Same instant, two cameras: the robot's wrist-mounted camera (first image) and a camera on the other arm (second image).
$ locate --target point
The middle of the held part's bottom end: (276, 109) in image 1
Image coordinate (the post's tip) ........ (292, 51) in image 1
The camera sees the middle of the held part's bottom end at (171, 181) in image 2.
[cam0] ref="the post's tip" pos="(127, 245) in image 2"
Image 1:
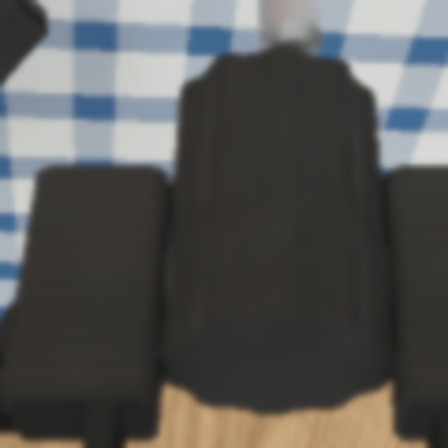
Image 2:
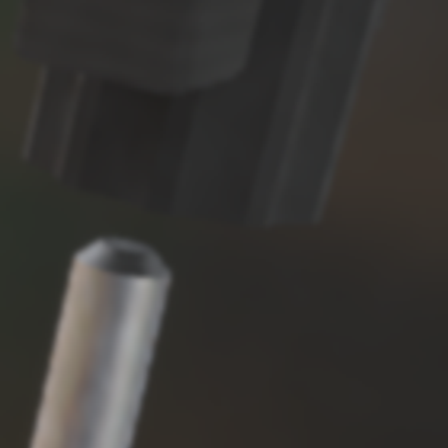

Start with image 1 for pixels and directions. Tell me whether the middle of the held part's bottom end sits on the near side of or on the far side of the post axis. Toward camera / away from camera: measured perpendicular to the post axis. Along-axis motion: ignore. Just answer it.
far side
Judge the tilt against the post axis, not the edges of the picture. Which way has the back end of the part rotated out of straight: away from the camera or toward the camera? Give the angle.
Away from the camera, 2°
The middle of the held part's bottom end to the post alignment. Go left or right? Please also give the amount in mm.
1.7 mm right
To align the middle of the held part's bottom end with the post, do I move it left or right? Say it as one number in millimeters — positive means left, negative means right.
-1.7
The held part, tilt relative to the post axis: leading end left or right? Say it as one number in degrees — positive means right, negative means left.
3
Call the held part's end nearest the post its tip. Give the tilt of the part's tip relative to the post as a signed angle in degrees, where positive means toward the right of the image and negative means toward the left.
+3°
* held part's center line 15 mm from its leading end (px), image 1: (276, 265)
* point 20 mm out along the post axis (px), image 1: (308, 249)
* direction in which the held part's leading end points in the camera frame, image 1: [0.00, -0.75, 0.66]
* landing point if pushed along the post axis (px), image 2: (153, 258)
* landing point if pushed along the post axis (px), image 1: (273, 67)
